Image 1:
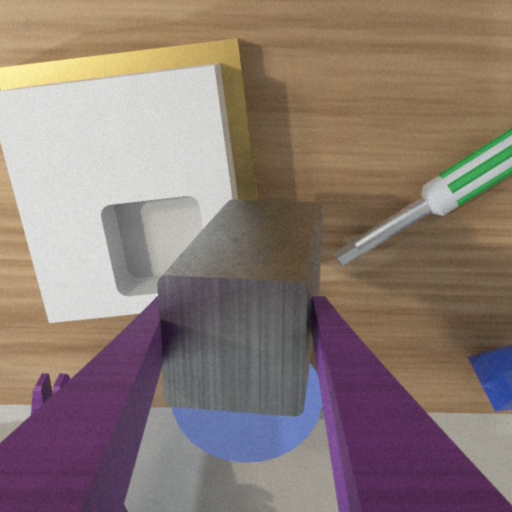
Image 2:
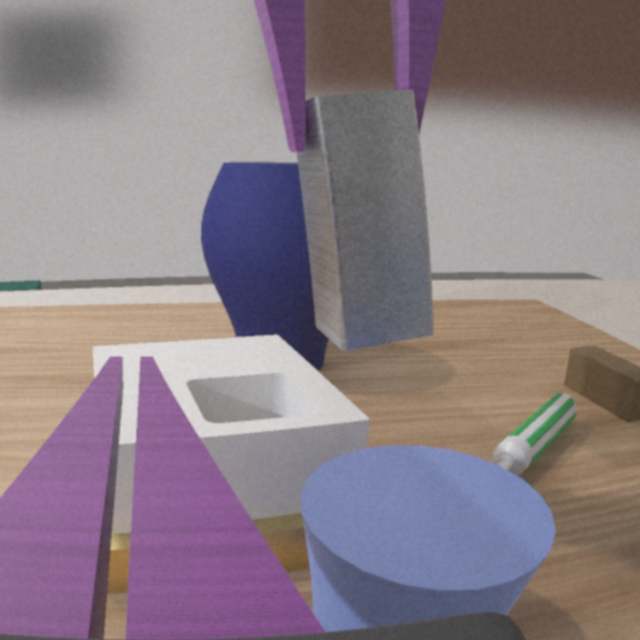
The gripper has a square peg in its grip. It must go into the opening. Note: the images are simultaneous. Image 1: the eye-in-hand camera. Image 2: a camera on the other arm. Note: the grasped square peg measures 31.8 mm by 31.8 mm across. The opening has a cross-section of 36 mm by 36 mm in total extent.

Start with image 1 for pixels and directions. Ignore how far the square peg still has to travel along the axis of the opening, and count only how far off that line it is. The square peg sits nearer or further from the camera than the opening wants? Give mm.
Nearer, 17 mm.
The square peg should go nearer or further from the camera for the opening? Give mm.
Further, 17 mm.
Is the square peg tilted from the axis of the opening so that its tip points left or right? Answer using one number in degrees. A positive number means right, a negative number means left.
+8
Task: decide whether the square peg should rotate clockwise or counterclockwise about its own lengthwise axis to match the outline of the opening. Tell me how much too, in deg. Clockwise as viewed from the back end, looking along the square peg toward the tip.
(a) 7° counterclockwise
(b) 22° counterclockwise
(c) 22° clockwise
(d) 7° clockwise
a
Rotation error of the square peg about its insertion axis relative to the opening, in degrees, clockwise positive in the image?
+7
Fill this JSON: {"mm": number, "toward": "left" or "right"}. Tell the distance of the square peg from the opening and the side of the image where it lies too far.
{"mm": 39, "toward": "right"}
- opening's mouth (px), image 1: (156, 247)
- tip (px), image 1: (273, 247)
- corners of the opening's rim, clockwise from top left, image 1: (98, 205), (197, 194), (212, 287), (118, 297)
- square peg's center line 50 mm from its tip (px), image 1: (250, 303)
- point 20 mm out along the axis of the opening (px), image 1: (147, 267)
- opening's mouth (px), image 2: (249, 395)
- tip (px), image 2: (372, 329)
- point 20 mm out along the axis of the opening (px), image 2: (251, 335)
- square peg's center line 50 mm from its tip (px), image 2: (359, 177)
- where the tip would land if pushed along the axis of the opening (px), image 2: (367, 382)
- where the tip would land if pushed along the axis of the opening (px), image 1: (272, 230)
